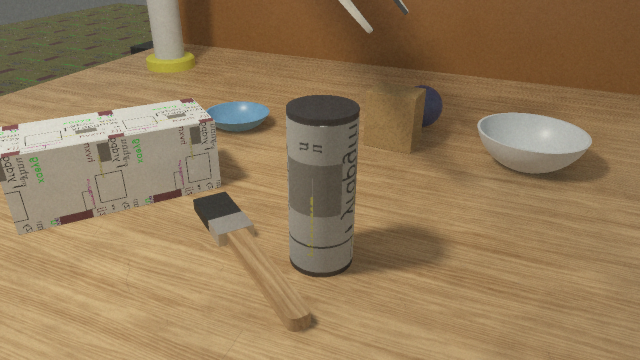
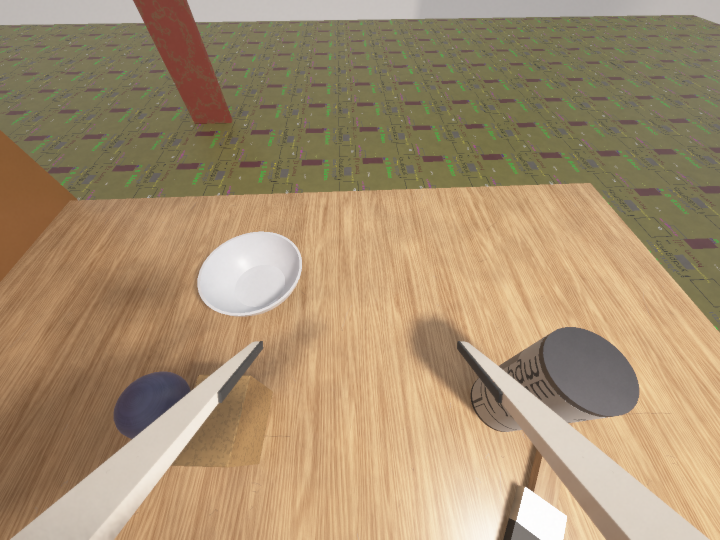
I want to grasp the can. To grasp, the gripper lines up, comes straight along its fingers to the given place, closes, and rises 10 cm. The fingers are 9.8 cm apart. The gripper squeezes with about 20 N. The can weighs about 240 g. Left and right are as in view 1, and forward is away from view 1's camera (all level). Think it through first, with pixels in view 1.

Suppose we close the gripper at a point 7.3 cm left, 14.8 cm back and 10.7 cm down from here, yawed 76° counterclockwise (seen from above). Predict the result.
Open fingertips: (261, 184) and (361, 229)
Their height above the table: 6.4 cm
Way in: clear.
The fingers overlap it by 0.7 cm from their tips.
They meet a corner or a slope.
That's too steep for friction to hold.
Answer: It slips out as the fingers close.
